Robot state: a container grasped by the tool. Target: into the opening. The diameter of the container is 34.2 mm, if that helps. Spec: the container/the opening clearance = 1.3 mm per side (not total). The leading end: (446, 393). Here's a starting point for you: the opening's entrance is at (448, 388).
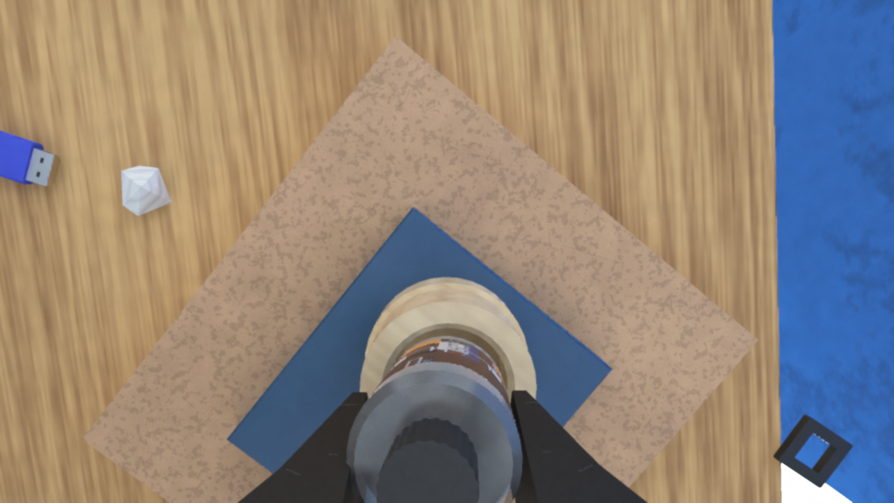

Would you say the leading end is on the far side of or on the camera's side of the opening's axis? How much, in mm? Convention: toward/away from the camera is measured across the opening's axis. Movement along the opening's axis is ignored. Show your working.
Leading end at (446, 393), opening at (448, 388)
Gap along the axis ≈ 6.5 mm
Pushed straight in, it lands at (445, 385)
Its miss has a component of 3.3 px towards the camera
Scale that way ≈ 3.18 px/mm
Offset = 3.3 / 3.18 = 1.0 mm
Answer: 1.0 mm to the camera's side
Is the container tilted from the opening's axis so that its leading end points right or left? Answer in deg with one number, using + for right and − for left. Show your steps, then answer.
Leading end at (446, 393)
50 mm back along its center line: (432, 462)
If it were straight, that would be at (449, 494)
The difference has a component of 15.5 px left
At about 5.27 px/mm, that's 15.5 / 5.27 = 2.9 mm
Its rear end leans asin(2.9 / 50) = 3° that way, so its leading end points right
Answer: 3
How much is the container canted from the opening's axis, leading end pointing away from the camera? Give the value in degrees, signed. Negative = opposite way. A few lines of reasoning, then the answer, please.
Leading end at (446, 393)
50 mm back along its center line: (432, 462)
If it were straight, that would be at (449, 494)
The difference has a component of 30.9 px towards the camera
At about 5.02 px/mm, that's 30.9 / 5.02 = 6.2 mm
Its rear end leans asin(6.2 / 50) = 7° that way, so its leading end points away from the camera
Answer: 7
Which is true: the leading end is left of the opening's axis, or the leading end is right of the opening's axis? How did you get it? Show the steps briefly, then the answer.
Leading end at (446, 393), opening at (448, 388)
Gap along the axis ≈ 6.5 mm
Pushed straight in, it lands at (445, 385)
Its miss has a component of 2.5 px left
Scale that way ≈ 3.28 px/mm
Offset = 2.5 / 3.28 = 0.8 mm
Answer: left
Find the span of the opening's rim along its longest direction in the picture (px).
120
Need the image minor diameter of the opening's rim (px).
116
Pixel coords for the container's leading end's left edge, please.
(394, 395)
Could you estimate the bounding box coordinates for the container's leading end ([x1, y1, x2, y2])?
[394, 342, 497, 446]
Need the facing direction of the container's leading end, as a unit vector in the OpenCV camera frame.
[0.05, 0.03, 1.00]
